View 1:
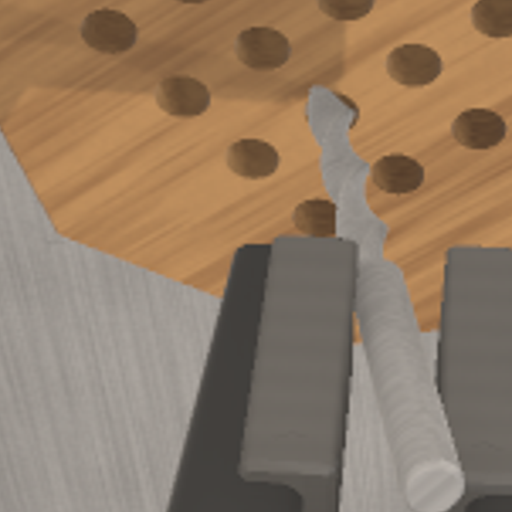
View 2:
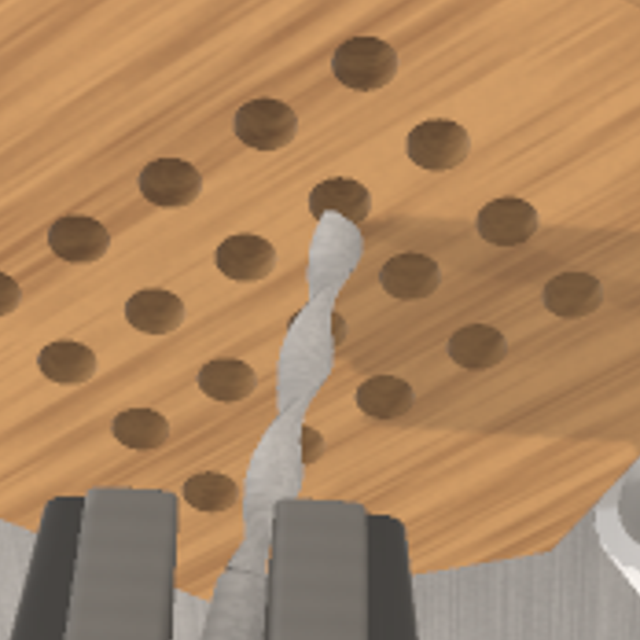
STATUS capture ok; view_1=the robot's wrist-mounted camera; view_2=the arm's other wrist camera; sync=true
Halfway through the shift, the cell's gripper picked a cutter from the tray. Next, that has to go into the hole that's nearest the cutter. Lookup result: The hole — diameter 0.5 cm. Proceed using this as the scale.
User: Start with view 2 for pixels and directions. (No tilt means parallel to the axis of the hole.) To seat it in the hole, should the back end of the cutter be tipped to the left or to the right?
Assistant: right

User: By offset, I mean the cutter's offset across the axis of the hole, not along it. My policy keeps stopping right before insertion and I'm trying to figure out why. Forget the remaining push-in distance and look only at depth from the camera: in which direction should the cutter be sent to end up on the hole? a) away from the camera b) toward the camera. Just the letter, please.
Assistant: b

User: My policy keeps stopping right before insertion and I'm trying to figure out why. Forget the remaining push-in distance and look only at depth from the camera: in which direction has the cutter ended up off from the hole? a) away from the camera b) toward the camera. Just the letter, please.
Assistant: a

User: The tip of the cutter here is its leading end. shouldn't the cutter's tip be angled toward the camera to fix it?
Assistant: no

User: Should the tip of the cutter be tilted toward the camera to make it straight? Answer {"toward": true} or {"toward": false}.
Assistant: {"toward": false}

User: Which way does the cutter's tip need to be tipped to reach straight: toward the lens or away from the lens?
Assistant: Away from the lens, by 16°.
